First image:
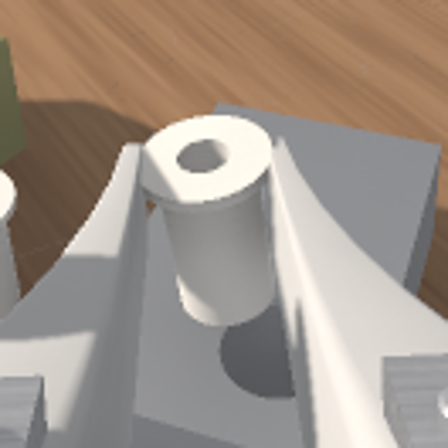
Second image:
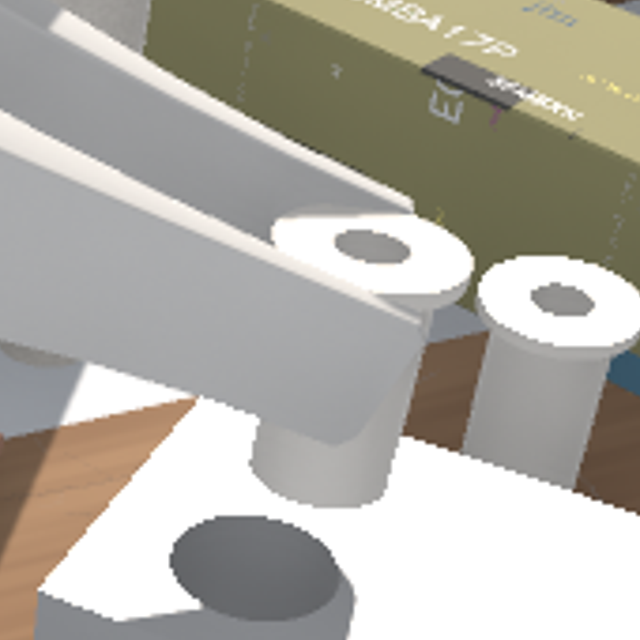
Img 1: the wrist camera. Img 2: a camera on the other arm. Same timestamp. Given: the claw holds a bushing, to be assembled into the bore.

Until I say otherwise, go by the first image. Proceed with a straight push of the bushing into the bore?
Not yet. Swing the bushing's top 6 degrees right and 2 degrees closer to the camera, pivoting on its bottom. Shift the bushing 0.8 cm right and 0.5 cm closer to the camera. Then slide it straight in.
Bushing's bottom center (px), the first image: [228, 289]
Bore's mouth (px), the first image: [277, 349]
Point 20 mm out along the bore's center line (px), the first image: [276, 257]
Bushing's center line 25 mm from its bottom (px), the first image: [205, 164]
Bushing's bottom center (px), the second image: [318, 472]
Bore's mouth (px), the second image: [254, 566]
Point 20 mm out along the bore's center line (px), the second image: [282, 413]
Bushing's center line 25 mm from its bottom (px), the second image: [368, 260]
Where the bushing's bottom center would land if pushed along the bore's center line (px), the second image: [306, 530]
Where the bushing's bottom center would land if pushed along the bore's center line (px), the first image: [229, 324]
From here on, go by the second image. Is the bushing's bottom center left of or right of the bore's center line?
Right
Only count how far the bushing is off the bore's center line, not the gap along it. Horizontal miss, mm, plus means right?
5 mm
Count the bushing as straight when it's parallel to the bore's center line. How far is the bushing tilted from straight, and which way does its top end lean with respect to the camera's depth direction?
6 degrees, top end away from the camera
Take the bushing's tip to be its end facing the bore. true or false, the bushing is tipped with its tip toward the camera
true
